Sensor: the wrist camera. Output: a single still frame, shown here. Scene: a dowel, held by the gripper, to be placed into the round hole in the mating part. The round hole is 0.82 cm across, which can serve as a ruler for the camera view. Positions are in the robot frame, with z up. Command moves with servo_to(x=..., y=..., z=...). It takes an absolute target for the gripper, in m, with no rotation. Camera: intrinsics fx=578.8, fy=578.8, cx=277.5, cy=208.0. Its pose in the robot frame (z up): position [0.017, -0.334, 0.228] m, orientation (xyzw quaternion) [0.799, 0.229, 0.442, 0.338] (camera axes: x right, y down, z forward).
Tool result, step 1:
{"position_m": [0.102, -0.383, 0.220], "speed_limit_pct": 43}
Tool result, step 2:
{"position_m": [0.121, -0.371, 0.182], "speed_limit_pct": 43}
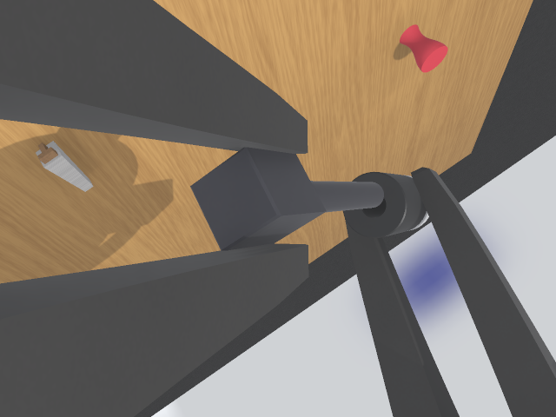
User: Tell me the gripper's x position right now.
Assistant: 0.121

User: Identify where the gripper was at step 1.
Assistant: [0.102, -0.383, 0.220]

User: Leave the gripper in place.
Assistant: servo_to(x=0.121, y=-0.371, z=0.182)

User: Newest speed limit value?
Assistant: 43%
